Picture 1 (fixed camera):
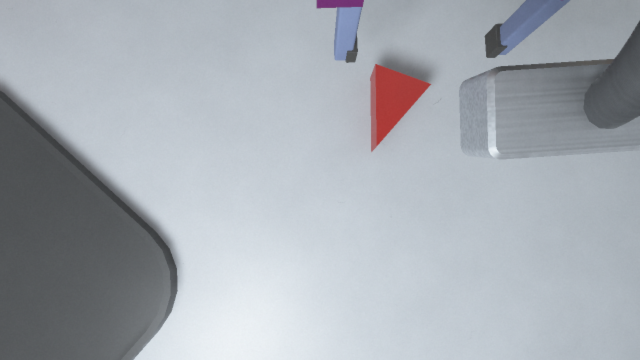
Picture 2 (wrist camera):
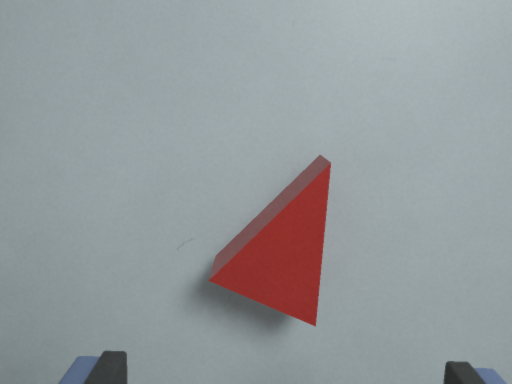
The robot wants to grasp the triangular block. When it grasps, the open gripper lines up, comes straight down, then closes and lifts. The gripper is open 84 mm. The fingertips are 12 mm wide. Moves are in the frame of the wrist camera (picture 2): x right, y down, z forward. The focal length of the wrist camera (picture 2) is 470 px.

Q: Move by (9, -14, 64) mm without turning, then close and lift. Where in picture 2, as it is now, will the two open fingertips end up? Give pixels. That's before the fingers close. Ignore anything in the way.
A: (193, 278) and (401, 285)

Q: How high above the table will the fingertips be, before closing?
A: 37 mm

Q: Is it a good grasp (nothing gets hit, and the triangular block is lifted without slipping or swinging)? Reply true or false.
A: false

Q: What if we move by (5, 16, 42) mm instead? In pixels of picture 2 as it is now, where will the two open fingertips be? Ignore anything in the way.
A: (173, 375) and (408, 382)
